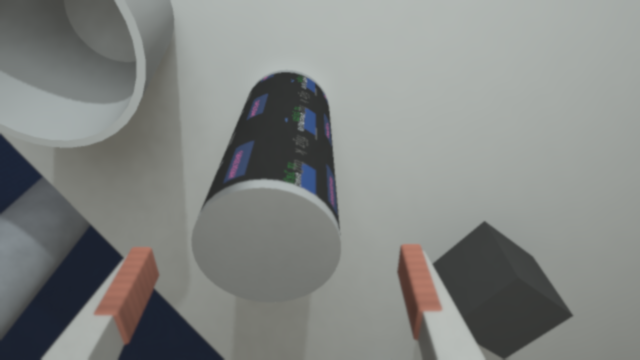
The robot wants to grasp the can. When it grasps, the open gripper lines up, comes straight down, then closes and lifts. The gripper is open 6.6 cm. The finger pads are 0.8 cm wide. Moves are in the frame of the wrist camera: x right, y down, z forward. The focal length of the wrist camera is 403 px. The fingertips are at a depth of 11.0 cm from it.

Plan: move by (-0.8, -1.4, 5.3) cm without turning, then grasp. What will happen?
It's held firmly, and lifts cleanly.

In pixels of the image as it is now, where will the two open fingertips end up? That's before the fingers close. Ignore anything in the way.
(190, 199) and (353, 197)

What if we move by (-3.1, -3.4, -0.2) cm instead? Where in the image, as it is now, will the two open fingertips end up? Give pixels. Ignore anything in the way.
(38, 134) and (284, 131)

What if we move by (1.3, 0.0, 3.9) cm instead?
(234, 240) and (413, 238)
